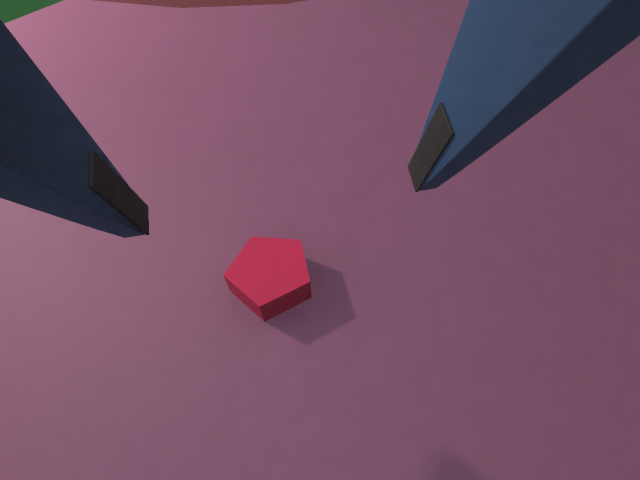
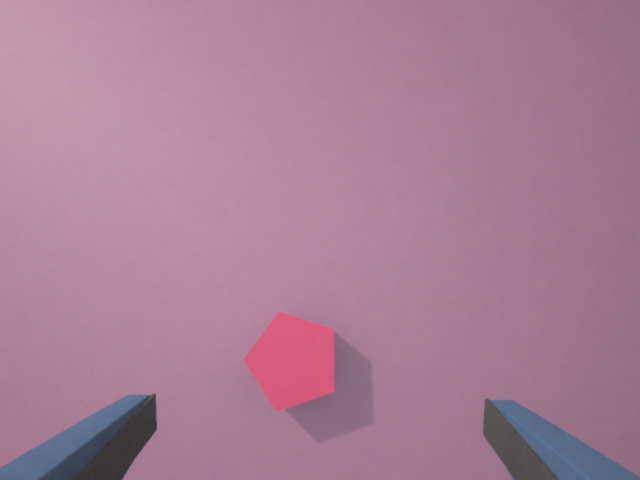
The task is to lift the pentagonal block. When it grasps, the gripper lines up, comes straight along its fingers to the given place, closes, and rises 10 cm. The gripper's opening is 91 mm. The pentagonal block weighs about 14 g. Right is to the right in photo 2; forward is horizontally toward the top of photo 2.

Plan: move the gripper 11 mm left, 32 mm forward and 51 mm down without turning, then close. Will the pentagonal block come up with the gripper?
No

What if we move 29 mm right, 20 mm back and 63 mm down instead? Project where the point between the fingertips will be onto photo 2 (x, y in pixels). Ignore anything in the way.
(386, 432)

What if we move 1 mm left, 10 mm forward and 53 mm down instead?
(318, 363)
